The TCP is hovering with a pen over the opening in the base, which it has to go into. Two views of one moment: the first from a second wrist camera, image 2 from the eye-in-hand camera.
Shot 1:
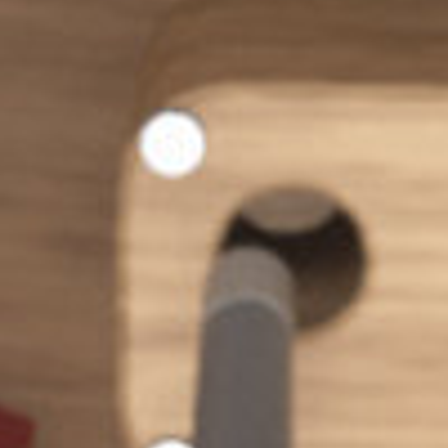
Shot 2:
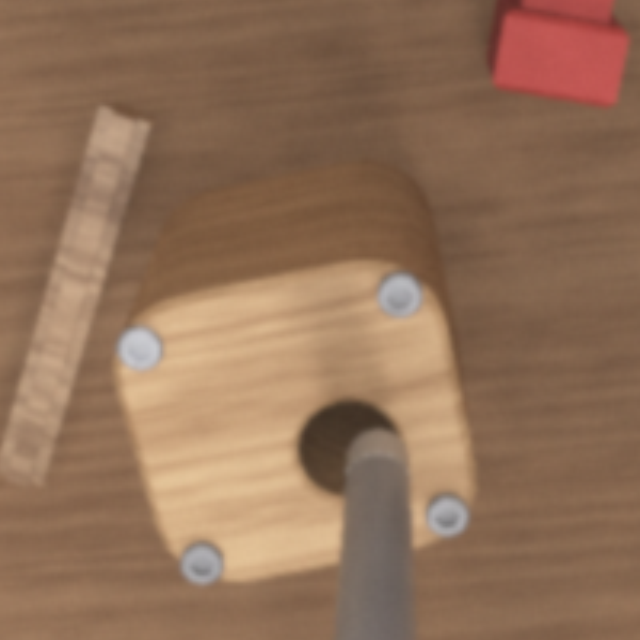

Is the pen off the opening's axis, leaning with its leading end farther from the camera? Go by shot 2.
yes
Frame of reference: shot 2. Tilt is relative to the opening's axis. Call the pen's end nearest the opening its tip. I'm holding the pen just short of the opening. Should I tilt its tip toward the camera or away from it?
Toward the camera.
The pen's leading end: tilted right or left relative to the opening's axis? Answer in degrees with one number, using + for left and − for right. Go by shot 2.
-0.6
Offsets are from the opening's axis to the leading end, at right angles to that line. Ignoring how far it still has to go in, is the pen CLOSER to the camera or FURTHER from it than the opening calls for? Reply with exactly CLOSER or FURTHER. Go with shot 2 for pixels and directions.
CLOSER
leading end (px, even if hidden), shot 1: [248, 286]
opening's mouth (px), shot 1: [292, 263]
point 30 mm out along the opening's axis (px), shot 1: [297, 355]
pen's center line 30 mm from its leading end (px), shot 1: [243, 418]
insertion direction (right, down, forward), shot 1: [-0.02, -0.41, 0.91]
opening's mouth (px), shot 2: [349, 452]
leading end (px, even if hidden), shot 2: [378, 458]
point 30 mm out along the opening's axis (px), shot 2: [347, 540]
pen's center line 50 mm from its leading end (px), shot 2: [376, 580]
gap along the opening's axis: 6 mm
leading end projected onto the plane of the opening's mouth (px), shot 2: [378, 441]
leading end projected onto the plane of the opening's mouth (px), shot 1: [248, 269]
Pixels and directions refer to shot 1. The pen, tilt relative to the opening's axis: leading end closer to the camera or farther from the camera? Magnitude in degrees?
closer, 6.2°
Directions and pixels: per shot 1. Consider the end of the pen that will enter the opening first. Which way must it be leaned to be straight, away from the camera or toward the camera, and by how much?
Away from the camera, 6.2°
